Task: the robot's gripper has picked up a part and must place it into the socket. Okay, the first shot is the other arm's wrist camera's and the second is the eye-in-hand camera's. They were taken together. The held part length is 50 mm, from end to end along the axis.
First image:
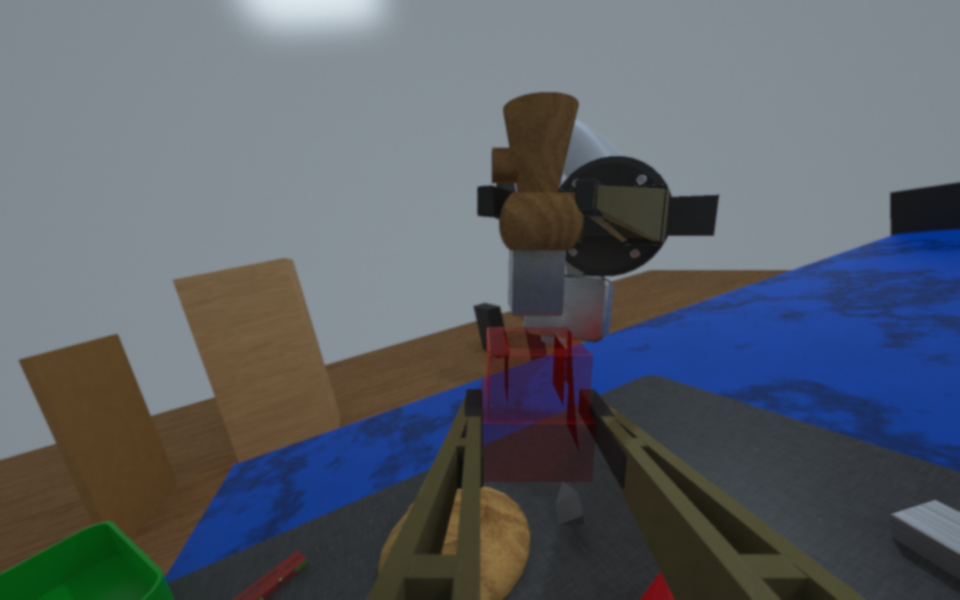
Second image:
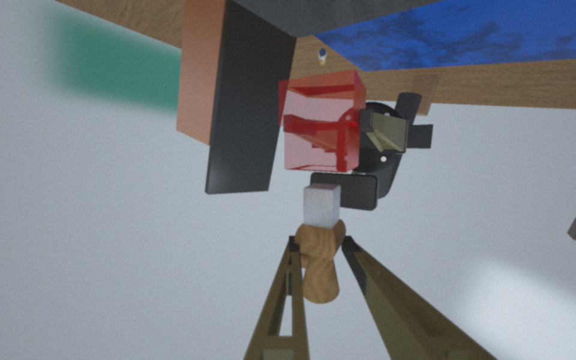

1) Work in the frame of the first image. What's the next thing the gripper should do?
It's lined up and straight, so push it straight in.
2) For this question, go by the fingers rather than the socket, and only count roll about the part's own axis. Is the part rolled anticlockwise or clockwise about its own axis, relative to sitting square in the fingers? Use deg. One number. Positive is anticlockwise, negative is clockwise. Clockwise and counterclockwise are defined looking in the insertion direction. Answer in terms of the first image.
26.8
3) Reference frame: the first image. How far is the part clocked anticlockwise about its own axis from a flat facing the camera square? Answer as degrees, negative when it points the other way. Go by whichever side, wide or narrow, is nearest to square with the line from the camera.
8.8
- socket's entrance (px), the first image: [533, 338]
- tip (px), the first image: [533, 310]
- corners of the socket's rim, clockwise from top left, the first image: [505, 331], [554, 331], [566, 347], [508, 347]
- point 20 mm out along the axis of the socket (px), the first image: [535, 266]
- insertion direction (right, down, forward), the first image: [0.00, 0.98, 0.20]
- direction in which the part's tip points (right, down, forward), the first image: [0.00, 0.98, 0.20]
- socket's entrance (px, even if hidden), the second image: [323, 168]
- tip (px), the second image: [322, 186]
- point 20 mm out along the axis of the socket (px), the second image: [322, 212]
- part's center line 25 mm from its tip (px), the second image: [321, 239]
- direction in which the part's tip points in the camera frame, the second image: [0.00, -0.99, -0.17]
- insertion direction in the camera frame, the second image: [0.00, -0.99, -0.17]
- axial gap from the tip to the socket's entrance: 8 mm
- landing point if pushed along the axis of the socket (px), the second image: [323, 168]
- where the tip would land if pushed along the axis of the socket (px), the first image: [532, 338]
